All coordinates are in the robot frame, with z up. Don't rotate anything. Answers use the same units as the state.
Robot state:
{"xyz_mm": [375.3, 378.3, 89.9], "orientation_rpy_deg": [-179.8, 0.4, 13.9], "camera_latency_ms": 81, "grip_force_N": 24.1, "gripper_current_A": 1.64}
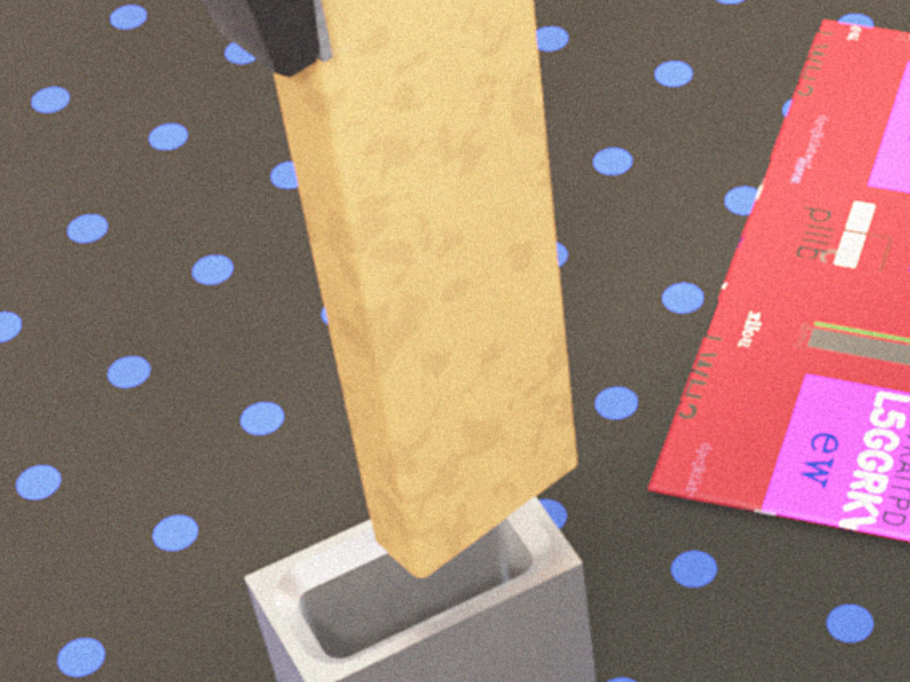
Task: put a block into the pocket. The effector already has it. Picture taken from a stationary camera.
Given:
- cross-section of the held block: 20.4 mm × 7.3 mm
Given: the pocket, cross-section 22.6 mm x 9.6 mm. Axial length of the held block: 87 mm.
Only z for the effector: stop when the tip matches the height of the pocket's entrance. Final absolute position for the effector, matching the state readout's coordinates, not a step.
[375.3, 378.3, 83.6]
